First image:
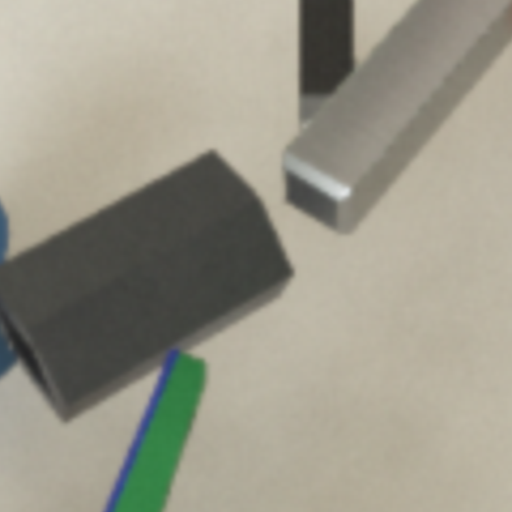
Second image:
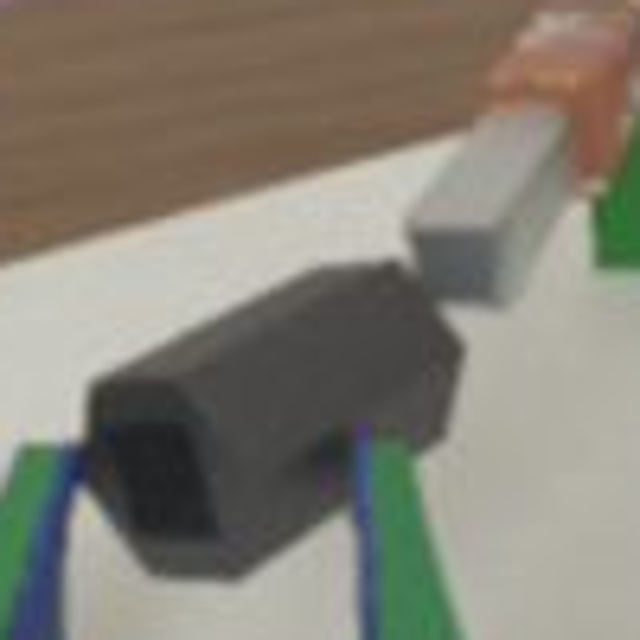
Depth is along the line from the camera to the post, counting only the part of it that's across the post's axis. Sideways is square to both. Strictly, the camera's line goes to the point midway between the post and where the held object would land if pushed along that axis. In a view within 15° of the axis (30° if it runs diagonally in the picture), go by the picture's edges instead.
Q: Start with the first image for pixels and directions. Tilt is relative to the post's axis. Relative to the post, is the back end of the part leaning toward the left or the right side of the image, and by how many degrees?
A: Toward the left side, 19 degrees
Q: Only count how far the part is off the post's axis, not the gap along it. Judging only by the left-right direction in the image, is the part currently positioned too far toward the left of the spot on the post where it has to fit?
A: Yes
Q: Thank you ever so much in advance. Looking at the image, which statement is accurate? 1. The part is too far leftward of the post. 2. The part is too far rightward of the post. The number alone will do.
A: 1
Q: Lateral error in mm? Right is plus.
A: -5 mm
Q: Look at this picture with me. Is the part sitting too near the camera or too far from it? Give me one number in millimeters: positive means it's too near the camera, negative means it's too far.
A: -12 mm
